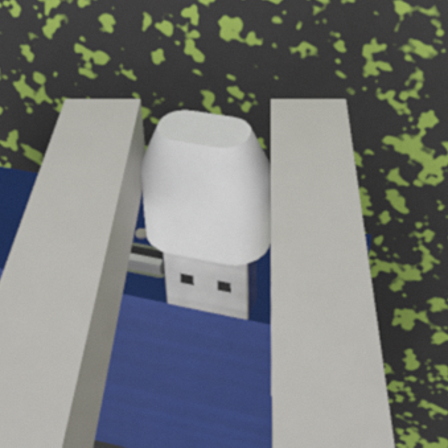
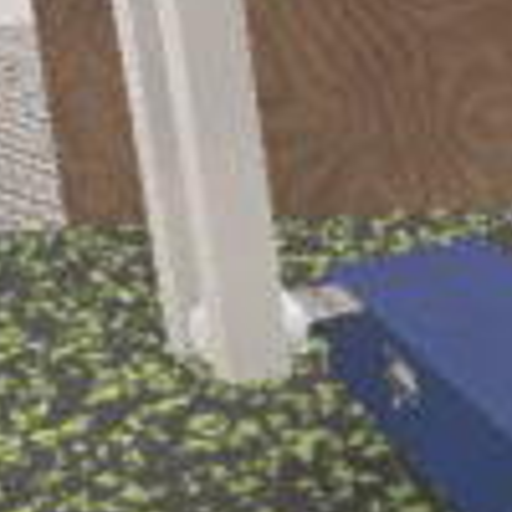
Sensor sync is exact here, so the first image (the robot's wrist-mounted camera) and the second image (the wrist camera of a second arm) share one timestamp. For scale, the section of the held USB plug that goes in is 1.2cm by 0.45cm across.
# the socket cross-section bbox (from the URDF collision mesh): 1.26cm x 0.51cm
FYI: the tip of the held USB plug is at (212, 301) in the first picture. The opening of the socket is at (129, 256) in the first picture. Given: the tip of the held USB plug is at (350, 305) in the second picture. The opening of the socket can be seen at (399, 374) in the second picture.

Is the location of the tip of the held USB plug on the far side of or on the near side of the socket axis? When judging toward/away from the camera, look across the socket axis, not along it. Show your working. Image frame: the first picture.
The first picture: tip at (212, 301), socket at (129, 256)
The second picture: tip at (350, 305), socket at (399, 374)
Let g be the gap along the axis, d the offset away from the first picture's camera, and s the offset to the right in the first picture
s ≈ 11.9 mm
In the first picture it looks -7.1 mm out along the axis: 0.74 g + 0.67 d - 0.04 s = -7.1
In the second picture it looks -14.5 mm across the axis (down is positive): 0.99 d - 0.16 s = -14.5
Solving: g = 2.6 mm, d = -12.7 mm
Answer: Near side

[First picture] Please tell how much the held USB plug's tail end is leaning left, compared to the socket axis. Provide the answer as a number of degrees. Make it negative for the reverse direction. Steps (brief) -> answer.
Tip at (212, 301)
20 mm back along its center line: (206, 189)
If it were straight, that would be at (213, 188)
The difference has a component of 6.3 px left
At about 7.77 px/mm, that's 6.3 / 7.77 = 0.8 mm
Its tail end leans asin(0.8 / 20) = 2° that way, so its tip points right
Answer: 2

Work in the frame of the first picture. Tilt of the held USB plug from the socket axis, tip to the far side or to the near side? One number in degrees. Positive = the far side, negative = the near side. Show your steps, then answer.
If it were straight, the held USB plug would be seen about 45° from end-on
It's seen about 44° from end-on
Its tail end leans 45 - 44 = 1° to the near side, so its tip points to the far side
Answer: 1

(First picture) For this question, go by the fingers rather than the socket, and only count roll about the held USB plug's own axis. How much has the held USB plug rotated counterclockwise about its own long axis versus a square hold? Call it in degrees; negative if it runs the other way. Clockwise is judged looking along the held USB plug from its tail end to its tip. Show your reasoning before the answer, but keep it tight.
Across its tip, its midline runs from (172, 293) to (253, 309)
Square in the fingers, that would run from (169, 301) to (254, 301)
So it's rolled about 15° clockwise
Answer: -15

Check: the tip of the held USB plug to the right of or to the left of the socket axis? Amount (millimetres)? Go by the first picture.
11.9 mm right
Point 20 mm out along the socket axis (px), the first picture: (123, 149)
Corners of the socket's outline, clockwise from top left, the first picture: (97, 238), (174, 253), (163, 275), (84, 259)
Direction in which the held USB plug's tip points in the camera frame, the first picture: [0.00, 0.84, 0.54]
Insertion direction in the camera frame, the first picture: [-0.04, 0.85, 0.52]
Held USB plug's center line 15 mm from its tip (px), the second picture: (275, 321)
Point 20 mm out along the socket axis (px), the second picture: (295, 399)
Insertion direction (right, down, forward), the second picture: [0.93, -0.23, 0.29]
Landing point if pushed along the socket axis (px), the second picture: (362, 303)
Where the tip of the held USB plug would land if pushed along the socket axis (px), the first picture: (212, 313)

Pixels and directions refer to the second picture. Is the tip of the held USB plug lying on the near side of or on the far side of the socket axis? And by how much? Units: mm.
10.1 mm to the far side

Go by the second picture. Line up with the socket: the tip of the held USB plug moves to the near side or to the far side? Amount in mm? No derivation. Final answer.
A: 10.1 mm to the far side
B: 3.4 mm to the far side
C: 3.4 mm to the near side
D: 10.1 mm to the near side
D
